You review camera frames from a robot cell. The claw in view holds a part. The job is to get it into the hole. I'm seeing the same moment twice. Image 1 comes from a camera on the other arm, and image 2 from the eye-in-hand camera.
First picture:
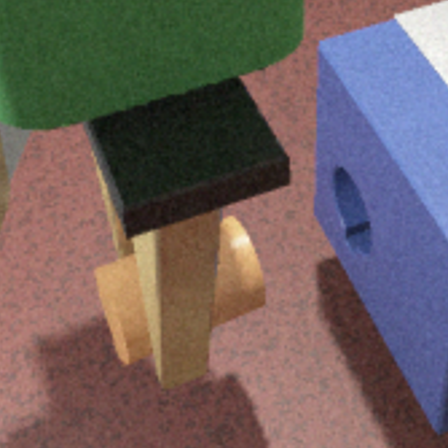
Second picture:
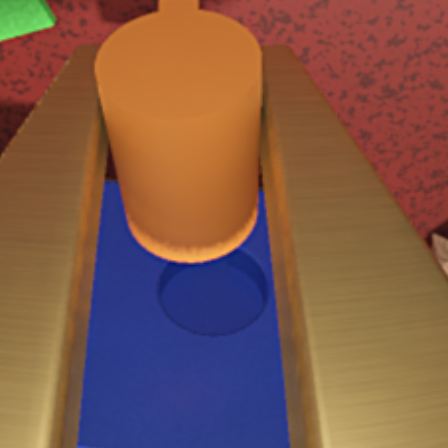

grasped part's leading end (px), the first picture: (245, 261)
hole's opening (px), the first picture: (350, 210)
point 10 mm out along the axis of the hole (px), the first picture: (311, 224)
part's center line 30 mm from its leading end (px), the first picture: (116, 314)
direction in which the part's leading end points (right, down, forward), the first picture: [0.89, -0.27, 0.36]
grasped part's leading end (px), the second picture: (191, 206)
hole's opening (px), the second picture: (213, 285)
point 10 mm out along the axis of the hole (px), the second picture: (215, 259)
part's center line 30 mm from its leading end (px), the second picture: (178, 64)
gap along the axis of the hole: 28 mm
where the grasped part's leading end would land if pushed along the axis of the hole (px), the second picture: (190, 290)
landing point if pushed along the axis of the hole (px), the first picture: (359, 221)

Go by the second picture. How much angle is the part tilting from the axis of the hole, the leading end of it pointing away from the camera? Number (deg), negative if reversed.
+1

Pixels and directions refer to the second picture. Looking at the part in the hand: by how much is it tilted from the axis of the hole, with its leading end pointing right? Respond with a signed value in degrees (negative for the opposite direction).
+4

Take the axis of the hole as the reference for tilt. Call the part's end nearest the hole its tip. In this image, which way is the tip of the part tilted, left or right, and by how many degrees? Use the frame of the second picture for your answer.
Right, 4 degrees

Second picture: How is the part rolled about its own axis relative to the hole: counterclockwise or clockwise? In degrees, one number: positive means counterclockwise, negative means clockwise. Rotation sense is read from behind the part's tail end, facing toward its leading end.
+4

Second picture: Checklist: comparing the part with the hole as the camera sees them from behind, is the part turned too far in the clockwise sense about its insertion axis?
No

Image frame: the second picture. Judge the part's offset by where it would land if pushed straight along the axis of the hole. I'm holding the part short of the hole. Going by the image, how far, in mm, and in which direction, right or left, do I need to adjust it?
4 mm, right

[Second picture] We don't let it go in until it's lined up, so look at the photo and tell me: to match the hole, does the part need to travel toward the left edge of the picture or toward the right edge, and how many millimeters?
Toward the right edge, 4 mm

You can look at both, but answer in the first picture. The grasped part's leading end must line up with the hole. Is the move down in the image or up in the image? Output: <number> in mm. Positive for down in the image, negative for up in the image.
-3
